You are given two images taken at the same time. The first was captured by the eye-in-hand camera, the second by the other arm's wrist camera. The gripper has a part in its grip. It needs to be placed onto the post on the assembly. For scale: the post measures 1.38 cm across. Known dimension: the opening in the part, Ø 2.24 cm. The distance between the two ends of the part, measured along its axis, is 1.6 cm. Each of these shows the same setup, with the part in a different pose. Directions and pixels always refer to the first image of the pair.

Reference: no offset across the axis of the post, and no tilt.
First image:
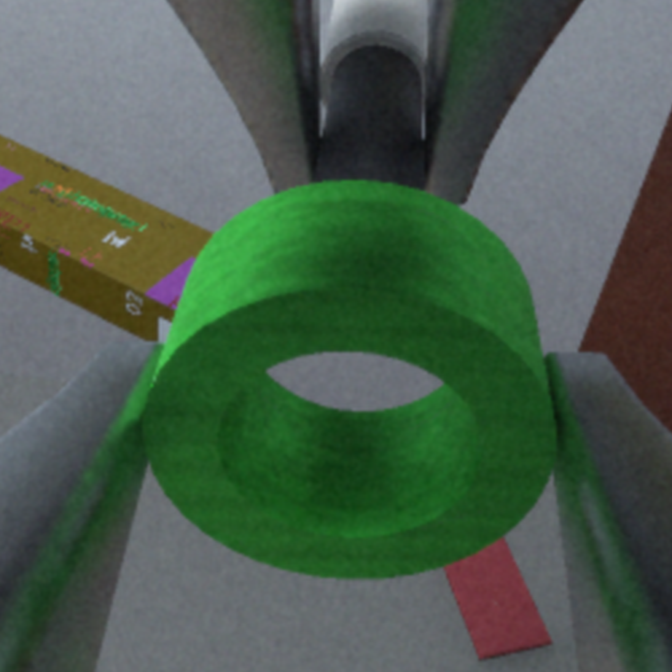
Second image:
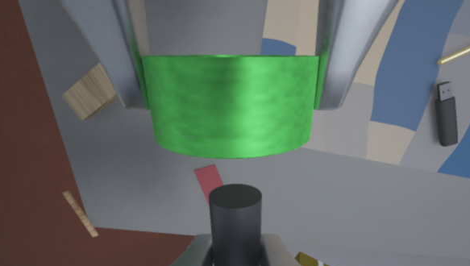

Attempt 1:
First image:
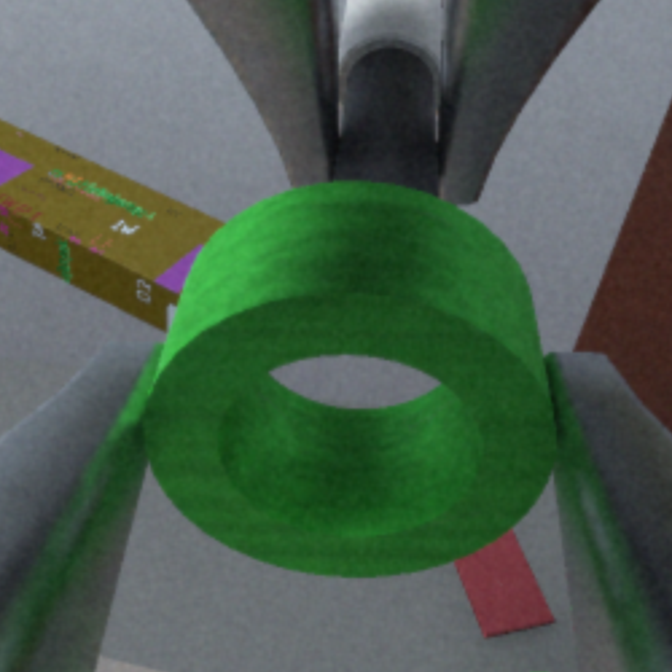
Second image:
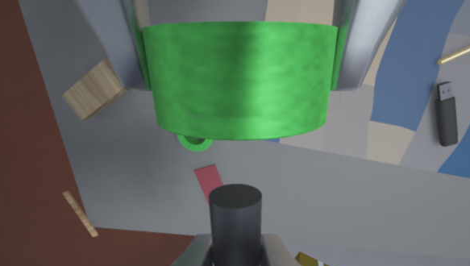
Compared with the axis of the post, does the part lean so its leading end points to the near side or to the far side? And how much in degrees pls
0 degrees
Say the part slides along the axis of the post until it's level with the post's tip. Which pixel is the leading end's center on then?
x=366, y=214
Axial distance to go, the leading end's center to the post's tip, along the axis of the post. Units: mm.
20.4 mm

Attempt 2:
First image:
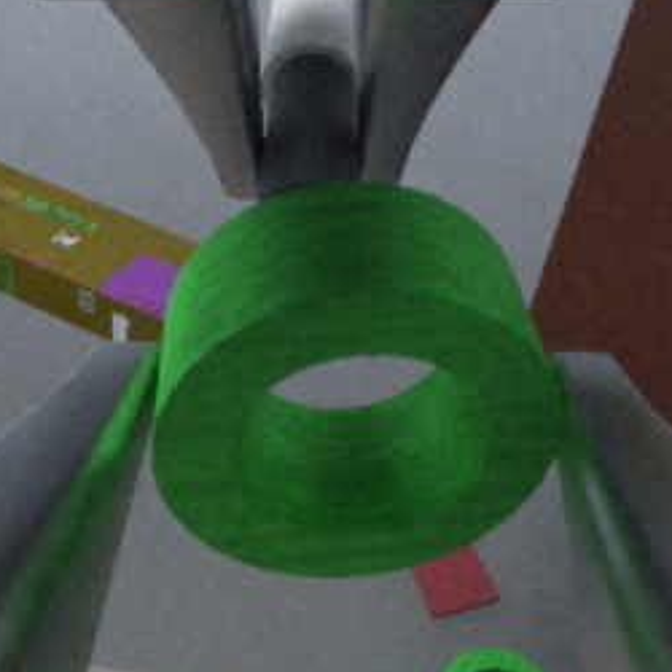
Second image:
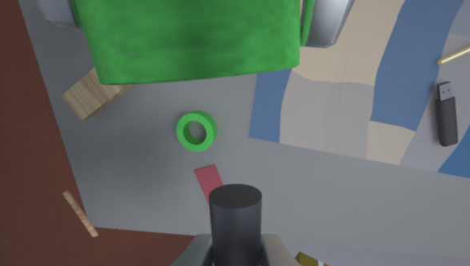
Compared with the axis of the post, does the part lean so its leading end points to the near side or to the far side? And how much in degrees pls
1 degree to the near side
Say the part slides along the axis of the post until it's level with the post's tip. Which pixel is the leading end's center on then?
x=343, y=175
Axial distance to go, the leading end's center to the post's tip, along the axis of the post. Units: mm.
29.3 mm
